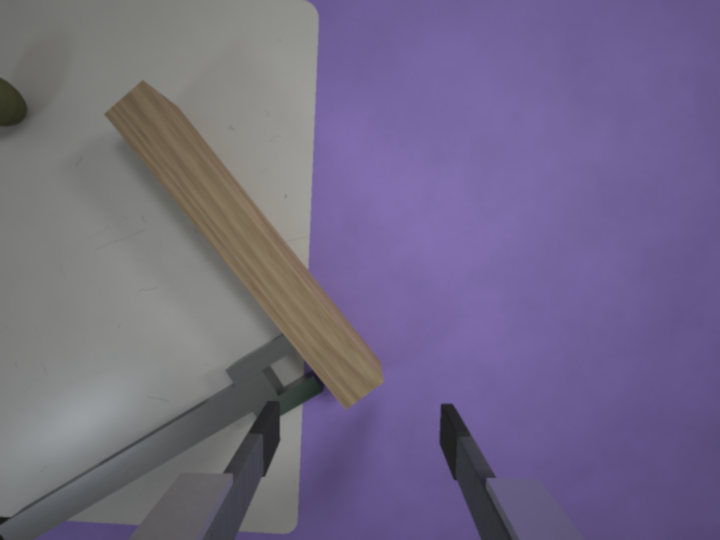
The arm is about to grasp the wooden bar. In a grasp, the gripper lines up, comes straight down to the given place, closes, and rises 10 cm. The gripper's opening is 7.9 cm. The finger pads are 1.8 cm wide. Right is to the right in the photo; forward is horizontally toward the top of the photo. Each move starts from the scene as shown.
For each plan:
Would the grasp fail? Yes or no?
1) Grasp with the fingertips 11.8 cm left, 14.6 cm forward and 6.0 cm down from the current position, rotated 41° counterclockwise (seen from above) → No
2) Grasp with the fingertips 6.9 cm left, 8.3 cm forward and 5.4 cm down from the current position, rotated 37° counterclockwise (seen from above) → No
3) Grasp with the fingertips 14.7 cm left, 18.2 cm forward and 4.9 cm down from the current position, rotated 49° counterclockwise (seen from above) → Yes
